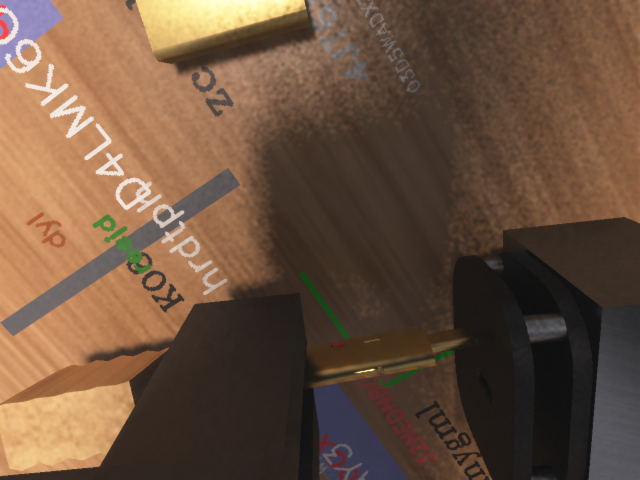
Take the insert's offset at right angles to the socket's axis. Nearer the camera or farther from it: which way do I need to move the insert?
Farther from it.

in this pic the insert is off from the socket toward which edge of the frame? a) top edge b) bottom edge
a

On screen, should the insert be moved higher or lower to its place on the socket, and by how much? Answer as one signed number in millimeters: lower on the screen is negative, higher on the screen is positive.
-10.1 mm

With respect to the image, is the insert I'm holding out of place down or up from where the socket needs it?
up

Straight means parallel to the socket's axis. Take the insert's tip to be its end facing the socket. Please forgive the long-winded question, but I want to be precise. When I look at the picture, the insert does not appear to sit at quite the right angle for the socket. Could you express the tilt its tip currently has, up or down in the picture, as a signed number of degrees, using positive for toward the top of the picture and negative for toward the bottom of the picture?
+4°

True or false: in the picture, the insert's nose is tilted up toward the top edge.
True

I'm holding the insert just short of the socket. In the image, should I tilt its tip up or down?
Down

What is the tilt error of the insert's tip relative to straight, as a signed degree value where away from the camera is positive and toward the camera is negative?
-3°
